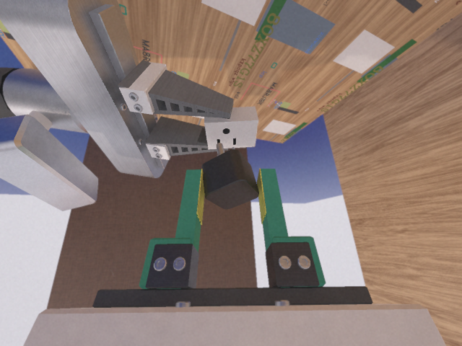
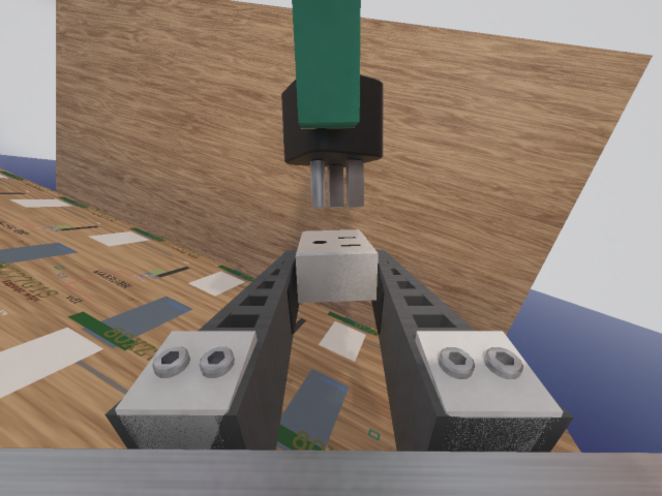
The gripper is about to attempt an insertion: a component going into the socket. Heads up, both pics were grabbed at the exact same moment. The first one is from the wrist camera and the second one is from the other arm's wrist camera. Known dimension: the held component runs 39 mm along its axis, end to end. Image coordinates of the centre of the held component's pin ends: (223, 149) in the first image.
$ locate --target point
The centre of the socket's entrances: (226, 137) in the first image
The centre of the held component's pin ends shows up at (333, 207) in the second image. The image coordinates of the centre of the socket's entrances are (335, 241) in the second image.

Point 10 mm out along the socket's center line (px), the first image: (227, 146)
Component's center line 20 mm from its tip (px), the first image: (228, 171)
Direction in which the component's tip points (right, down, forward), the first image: [-0.18, -0.80, 0.57]
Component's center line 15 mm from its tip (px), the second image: (332, 164)
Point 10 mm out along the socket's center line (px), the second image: (334, 215)
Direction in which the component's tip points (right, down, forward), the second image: [0.02, 0.99, 0.15]
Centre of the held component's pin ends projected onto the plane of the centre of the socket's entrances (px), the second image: (333, 243)
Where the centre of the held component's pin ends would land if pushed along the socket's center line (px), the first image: (222, 136)

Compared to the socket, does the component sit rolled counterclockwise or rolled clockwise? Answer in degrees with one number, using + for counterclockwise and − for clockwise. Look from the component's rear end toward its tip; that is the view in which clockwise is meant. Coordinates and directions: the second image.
28

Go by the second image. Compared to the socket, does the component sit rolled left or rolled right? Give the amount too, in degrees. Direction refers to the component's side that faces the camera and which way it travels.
28 deg right

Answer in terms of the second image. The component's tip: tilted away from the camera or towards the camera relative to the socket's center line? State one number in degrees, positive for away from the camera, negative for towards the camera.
-6

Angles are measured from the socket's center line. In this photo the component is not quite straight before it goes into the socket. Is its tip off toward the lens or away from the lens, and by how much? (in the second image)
Toward the lens, 6°

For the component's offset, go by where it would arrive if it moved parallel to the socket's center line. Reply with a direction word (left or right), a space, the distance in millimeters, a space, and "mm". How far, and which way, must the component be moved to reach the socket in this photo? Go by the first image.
right 2.9 mm

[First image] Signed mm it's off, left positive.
2.9 mm
